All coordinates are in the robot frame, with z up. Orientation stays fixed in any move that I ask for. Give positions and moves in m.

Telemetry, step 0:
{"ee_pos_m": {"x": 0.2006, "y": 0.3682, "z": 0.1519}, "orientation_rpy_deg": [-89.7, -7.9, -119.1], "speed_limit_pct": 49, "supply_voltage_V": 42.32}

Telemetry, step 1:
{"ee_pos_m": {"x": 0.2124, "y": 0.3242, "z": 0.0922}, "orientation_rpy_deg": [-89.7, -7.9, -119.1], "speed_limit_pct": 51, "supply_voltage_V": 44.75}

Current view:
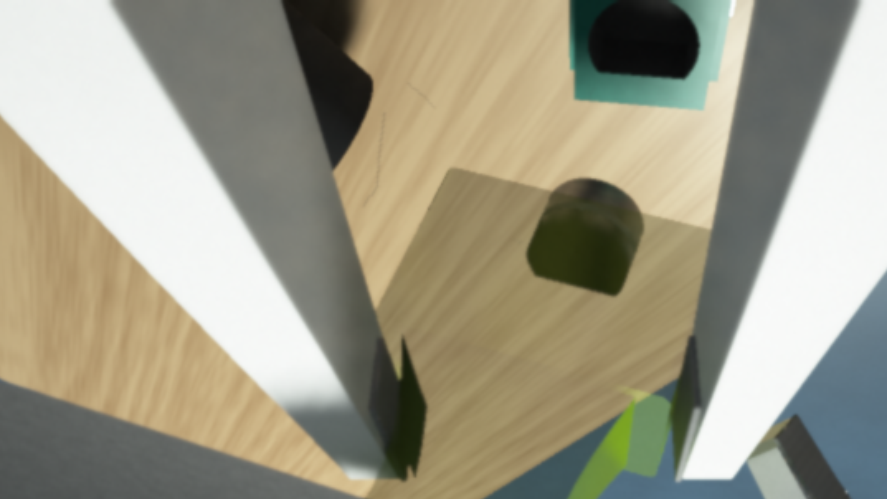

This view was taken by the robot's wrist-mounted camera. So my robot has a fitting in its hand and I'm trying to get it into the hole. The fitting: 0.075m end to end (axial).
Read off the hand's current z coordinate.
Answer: 0.0922 m
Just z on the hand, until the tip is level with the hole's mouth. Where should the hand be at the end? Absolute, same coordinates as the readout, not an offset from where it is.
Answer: {"x": 0.2124, "y": 0.3242, "z": 0.0726}
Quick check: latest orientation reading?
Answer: [-89.7, -7.9, -119.1]
